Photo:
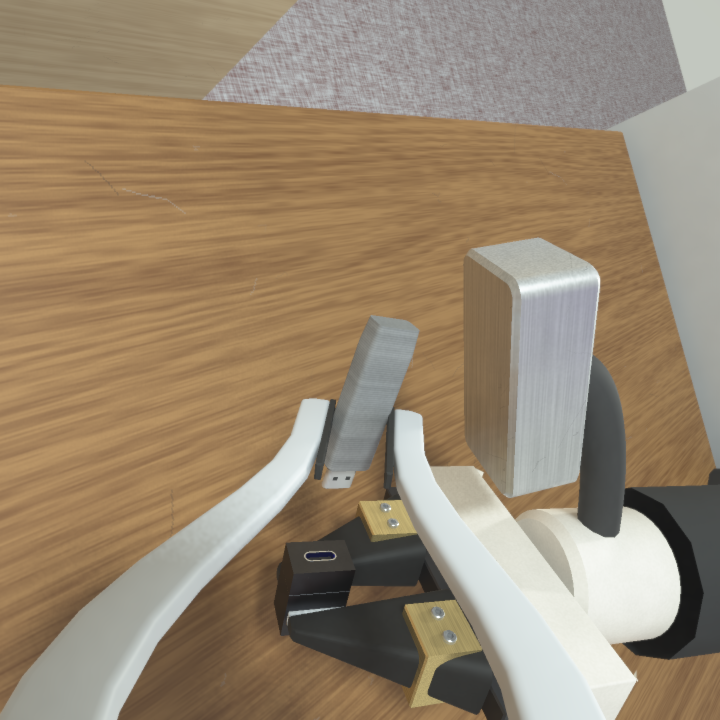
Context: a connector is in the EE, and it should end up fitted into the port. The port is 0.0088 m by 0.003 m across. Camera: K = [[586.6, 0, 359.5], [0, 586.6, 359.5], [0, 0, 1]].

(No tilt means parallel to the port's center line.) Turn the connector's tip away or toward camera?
away
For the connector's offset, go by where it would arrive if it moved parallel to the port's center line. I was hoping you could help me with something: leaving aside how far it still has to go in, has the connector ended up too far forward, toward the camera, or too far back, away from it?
forward
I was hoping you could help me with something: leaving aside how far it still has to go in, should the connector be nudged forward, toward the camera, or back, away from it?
back
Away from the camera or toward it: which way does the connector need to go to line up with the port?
away
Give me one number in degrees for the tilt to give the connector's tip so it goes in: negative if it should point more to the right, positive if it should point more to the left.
-6°
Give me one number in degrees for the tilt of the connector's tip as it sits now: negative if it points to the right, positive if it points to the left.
+6°
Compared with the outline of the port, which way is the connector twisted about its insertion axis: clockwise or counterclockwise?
It's twisted counterclockwise.
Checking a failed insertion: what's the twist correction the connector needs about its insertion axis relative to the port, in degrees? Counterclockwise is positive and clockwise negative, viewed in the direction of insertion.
-10°
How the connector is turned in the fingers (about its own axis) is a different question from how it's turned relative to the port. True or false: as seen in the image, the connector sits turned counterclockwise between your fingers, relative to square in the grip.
True
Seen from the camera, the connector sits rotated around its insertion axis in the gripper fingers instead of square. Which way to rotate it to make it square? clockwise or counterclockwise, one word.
clockwise
